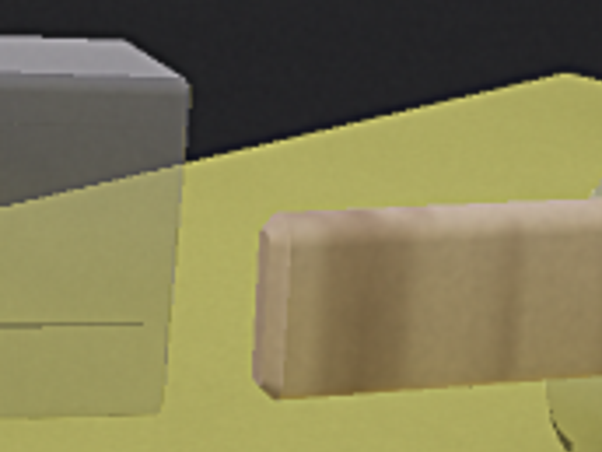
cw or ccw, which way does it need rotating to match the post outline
cw

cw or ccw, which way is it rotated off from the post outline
ccw

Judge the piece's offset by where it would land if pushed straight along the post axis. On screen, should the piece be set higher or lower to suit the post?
lower

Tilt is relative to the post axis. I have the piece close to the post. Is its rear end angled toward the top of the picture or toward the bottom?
Top

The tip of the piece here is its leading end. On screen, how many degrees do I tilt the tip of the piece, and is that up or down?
3°, up

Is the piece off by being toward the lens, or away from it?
Away from the lens, 9.0 mm.

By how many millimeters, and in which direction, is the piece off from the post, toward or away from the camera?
9.0 mm away from the camera

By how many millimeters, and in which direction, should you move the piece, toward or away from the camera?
9.0 mm toward the camera
